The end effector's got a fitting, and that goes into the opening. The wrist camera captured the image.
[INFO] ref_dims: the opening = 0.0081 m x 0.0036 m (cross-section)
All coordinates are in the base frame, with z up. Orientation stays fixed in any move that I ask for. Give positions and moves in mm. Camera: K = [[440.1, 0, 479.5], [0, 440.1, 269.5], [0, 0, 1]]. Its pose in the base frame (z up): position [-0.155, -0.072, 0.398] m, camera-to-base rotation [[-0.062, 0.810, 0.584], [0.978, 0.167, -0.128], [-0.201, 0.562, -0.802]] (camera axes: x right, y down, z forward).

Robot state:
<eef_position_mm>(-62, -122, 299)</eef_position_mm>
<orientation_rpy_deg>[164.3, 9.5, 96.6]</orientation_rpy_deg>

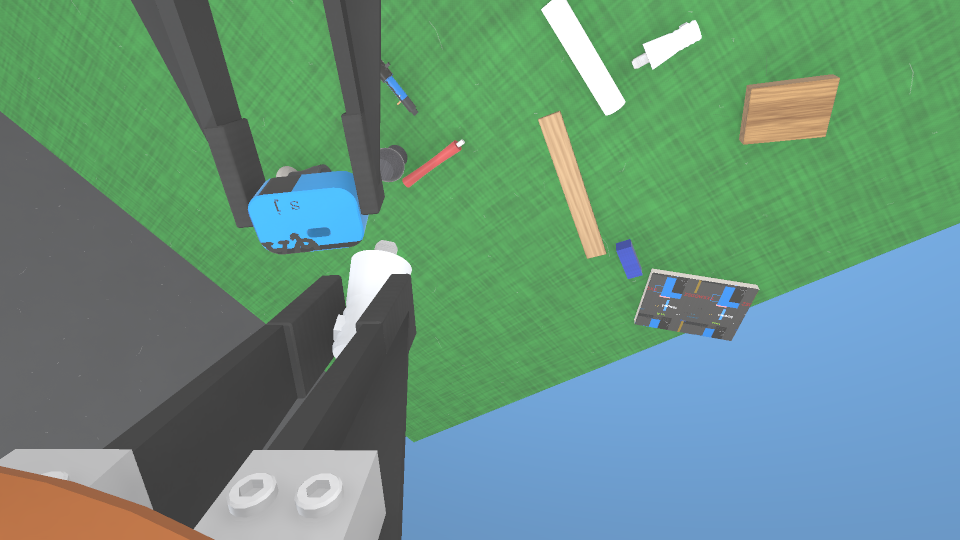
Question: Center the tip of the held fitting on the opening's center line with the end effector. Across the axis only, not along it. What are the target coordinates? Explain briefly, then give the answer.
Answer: Now at (-62, -122, 299)
Move by (-3, -23, 7)
x: -62 - 3 = -65
y: -122 - 23 = -145
z: 299 + 7 = 306
So: (-65, -145, 306)
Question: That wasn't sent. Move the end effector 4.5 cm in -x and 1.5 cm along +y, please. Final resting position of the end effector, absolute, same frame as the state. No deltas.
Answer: (-107, -107, 299)
